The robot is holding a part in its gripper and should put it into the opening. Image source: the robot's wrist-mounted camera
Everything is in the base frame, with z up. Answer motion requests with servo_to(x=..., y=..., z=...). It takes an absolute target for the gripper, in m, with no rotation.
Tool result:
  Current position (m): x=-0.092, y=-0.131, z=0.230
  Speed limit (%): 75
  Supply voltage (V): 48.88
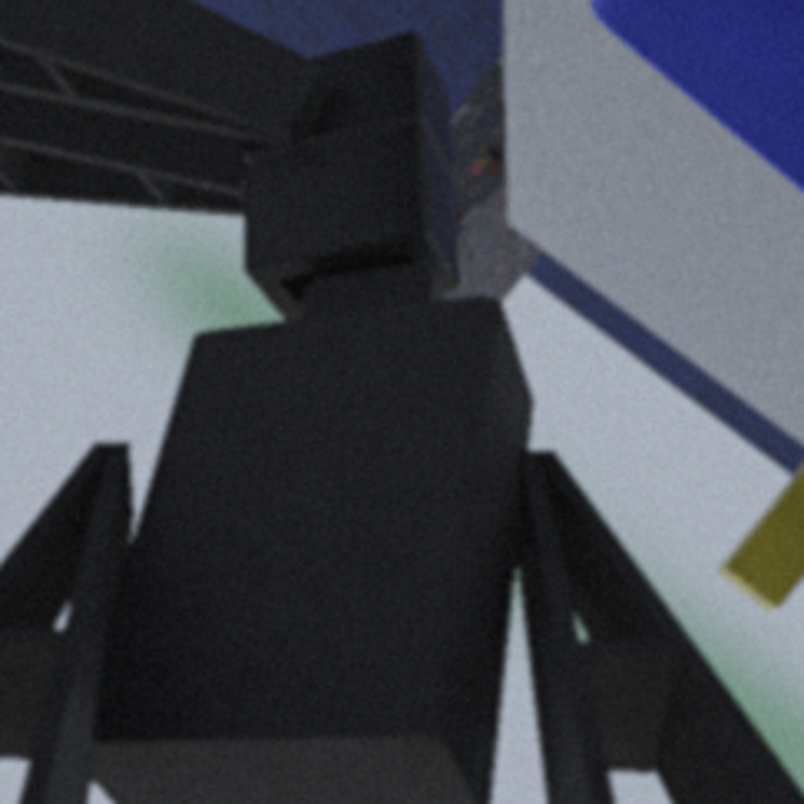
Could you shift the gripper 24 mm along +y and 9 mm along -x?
servo_to(x=-0.101, y=-0.107, z=0.230)
